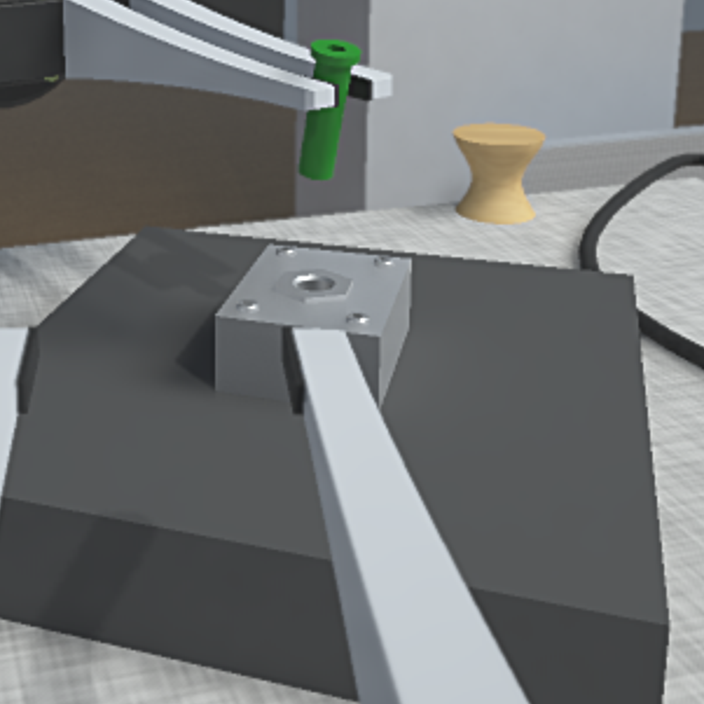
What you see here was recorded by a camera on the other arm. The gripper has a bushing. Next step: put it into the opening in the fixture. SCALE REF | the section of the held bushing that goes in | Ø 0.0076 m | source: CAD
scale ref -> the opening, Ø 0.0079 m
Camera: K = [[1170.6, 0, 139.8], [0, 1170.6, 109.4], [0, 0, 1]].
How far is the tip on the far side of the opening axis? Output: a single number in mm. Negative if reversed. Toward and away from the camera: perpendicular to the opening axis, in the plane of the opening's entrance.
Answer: 3.5
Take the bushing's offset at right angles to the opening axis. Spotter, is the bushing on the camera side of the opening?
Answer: No
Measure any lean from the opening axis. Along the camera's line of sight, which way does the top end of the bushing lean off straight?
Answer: Toward the camera
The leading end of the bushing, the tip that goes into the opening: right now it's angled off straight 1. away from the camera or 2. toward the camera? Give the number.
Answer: 1
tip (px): [315, 172]
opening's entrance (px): [314, 283]
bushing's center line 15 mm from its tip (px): [325, 109]
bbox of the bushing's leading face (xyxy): [297, 164, 332, 180]
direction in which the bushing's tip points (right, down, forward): [-0.09, 0.91, 0.41]
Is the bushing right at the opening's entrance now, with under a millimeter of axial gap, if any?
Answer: no
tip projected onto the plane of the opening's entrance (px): [313, 277]
